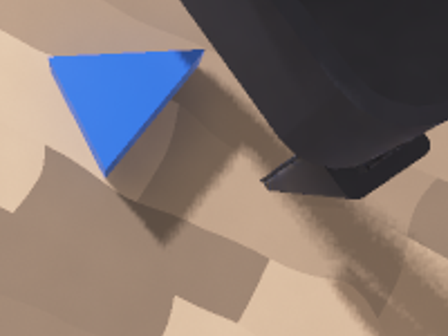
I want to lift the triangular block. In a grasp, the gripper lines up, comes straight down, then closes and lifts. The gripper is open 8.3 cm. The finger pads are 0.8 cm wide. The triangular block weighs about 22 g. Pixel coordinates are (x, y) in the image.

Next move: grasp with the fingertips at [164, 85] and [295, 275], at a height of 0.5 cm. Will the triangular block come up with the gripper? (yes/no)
no
